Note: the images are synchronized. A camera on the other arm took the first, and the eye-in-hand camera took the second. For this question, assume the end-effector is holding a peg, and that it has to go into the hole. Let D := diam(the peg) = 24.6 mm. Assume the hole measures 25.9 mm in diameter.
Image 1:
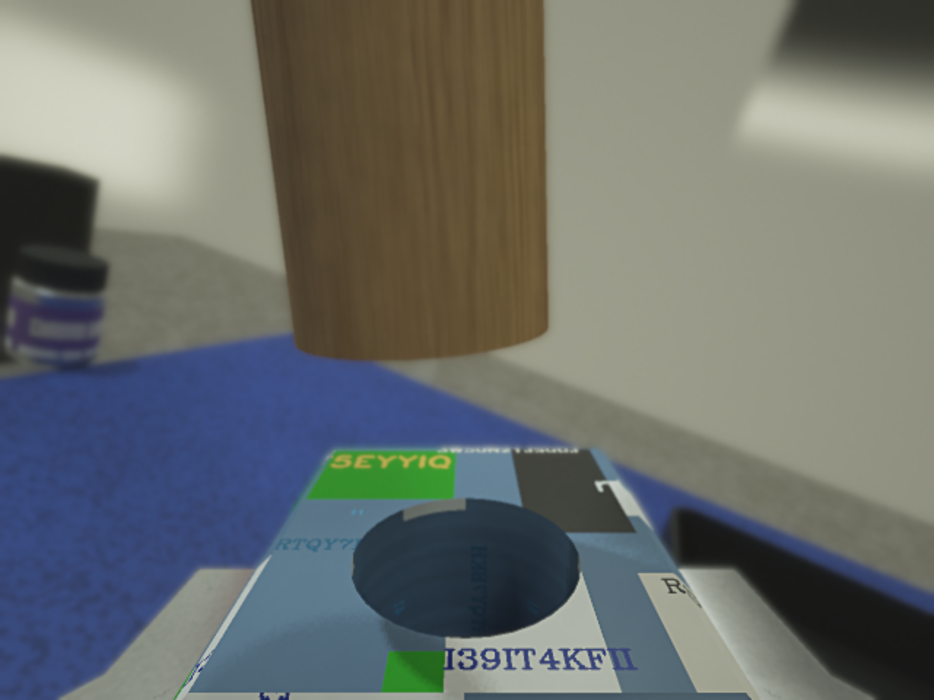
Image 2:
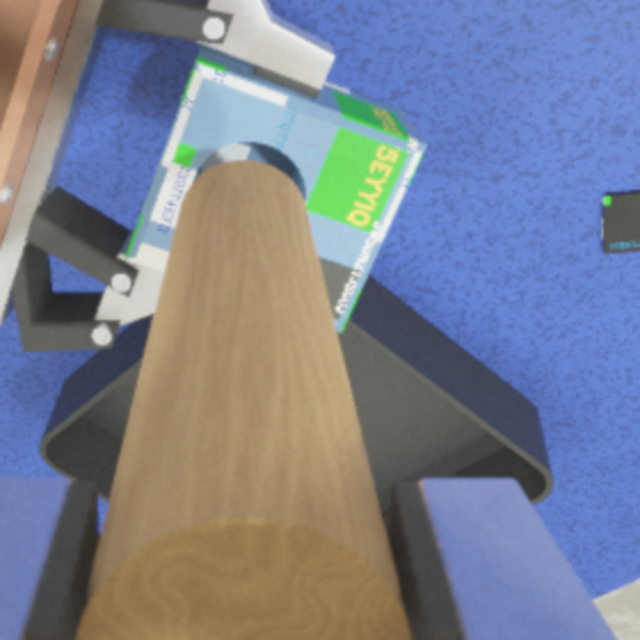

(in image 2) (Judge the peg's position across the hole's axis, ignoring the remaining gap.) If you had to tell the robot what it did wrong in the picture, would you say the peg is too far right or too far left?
I'd say it's too far left.

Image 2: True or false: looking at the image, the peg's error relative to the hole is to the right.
False

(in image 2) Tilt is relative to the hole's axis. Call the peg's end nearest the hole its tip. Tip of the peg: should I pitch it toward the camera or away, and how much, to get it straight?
Toward, 3°

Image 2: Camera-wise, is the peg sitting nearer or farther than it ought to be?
nearer

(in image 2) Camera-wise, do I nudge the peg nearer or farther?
farther
